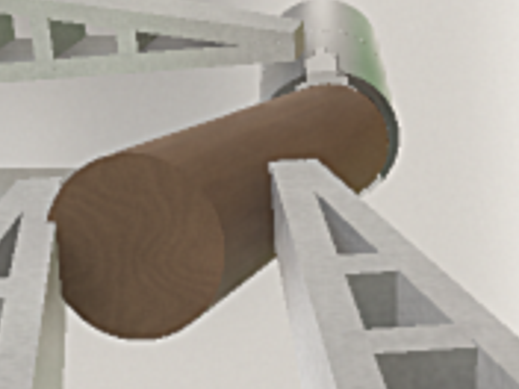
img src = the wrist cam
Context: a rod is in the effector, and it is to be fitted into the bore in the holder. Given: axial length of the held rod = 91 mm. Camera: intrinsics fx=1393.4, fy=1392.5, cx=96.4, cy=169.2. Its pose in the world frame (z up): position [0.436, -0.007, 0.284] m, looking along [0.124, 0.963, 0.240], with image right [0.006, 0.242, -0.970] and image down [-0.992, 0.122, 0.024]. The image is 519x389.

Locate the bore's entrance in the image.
(327, 139)

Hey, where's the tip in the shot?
(329, 141)

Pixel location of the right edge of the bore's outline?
(387, 134)

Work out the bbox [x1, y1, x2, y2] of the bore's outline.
[267, 82, 387, 194]

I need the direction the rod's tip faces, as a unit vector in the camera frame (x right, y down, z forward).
[0.36, -0.13, 0.92]

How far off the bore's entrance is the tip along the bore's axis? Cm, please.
0.78 cm

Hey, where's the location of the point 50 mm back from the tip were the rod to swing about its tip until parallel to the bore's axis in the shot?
(339, 269)

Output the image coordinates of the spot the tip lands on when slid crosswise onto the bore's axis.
(328, 155)

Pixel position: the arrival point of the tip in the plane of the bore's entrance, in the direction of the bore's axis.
(328, 126)

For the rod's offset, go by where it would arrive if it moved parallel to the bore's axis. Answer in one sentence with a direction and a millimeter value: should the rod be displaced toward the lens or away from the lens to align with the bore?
It should be displaced 2.2 mm away from the lens.

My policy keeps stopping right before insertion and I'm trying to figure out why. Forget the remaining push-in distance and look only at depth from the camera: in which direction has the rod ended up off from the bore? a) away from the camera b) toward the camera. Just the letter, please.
b

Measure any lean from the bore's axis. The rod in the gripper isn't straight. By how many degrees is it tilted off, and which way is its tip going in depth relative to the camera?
12.8°, tip away from the camera

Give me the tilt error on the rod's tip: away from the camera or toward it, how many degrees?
Away from the camera, 12.8°

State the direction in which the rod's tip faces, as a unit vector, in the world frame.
[0.25, 0.96, -0.13]

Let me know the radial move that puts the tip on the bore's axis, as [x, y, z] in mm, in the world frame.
[-1.9, 0.9, 0.3]

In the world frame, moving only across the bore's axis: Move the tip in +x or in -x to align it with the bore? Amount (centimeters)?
-x, 0.19 cm

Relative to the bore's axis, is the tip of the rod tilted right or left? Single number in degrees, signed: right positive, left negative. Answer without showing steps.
12.3

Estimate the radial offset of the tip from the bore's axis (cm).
0.22 cm
